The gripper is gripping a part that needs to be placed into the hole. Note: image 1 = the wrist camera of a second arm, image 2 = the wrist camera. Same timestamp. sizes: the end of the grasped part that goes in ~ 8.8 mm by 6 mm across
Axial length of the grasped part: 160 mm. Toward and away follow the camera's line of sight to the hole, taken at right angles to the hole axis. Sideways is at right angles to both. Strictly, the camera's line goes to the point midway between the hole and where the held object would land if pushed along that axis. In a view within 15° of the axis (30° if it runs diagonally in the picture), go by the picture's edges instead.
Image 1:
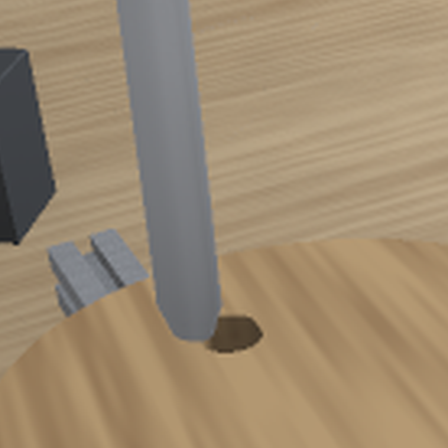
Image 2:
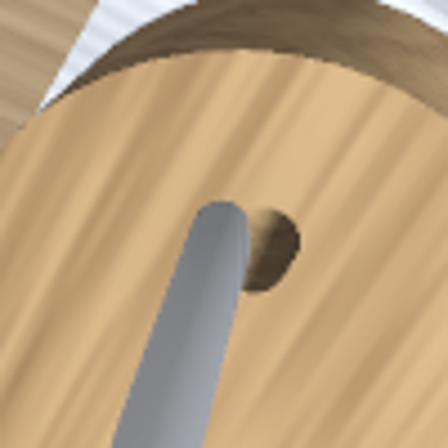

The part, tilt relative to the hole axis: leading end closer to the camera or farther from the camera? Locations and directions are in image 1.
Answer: Closer
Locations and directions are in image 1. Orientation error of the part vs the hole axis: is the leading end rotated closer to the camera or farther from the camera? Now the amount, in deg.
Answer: Closer, 4°
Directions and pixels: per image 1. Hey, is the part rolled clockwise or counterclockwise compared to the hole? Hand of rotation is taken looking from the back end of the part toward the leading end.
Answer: Counterclockwise
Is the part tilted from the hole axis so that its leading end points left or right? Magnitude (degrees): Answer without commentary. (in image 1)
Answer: Left, 2°
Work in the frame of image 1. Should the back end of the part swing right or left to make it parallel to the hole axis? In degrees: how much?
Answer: Left, 2°
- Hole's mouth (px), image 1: [229, 333]
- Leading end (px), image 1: [193, 334]
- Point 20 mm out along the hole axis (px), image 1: [206, 181]
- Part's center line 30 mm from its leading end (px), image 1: [163, 91]
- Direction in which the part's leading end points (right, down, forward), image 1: [0.04, 0.90, 0.44]
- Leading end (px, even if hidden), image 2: [224, 229]
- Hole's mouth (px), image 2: [259, 250]
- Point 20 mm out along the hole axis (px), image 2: [228, 316]
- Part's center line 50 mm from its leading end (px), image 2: [169, 407]
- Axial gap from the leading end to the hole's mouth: 0.7 mm
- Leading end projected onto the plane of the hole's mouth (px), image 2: [226, 226]
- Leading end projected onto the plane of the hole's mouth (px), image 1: [194, 340]
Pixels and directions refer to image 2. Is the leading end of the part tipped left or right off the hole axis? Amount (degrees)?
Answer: Left, 3°
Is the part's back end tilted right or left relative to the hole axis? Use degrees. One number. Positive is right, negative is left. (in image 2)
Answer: 3
